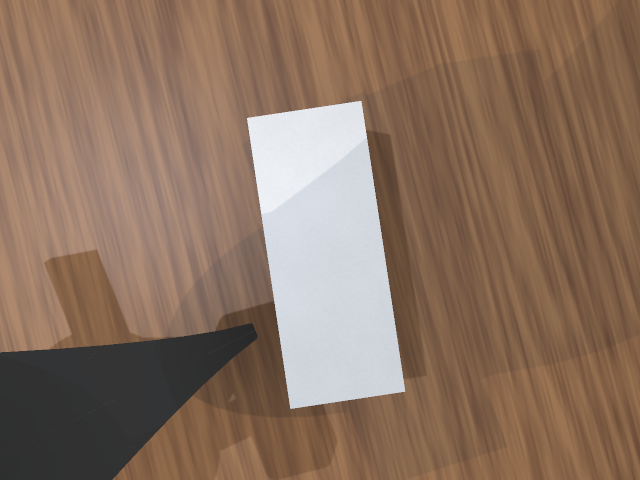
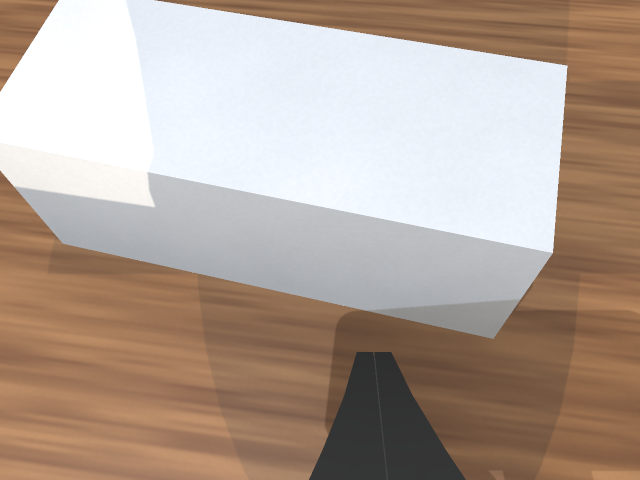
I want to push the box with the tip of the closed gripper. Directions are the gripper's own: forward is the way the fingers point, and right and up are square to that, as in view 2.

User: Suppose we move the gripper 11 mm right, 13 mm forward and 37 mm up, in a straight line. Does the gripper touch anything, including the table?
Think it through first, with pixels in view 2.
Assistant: Path of the gripper's tip: (372, 374) to (434, 159)
Height above the table: 6 mm to 27 mm
After 13 mm, a finger hits the box at (406, 284).
Answer: Yes
